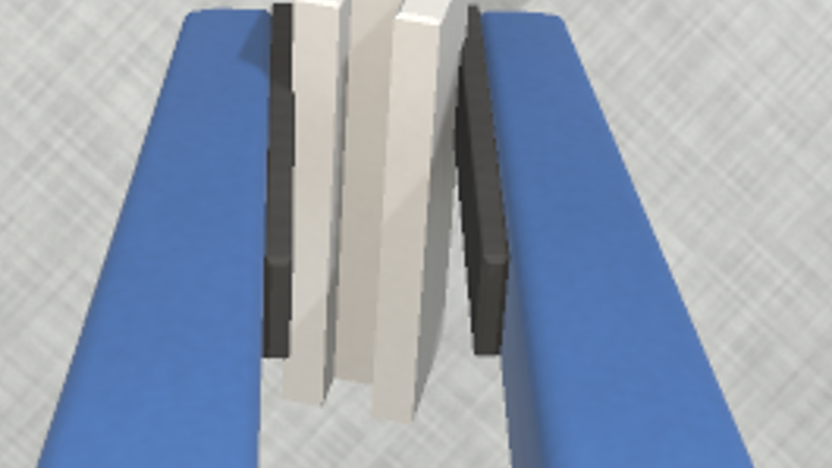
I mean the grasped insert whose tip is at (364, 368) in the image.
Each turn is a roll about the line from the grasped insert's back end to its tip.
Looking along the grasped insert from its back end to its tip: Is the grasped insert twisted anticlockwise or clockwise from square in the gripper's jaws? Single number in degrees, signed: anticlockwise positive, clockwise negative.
-16

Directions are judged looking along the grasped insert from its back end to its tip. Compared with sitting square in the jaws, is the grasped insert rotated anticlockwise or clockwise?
Clockwise

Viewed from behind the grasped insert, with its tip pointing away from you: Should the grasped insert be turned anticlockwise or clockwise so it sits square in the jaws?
Anticlockwise

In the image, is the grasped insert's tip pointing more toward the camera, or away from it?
Away
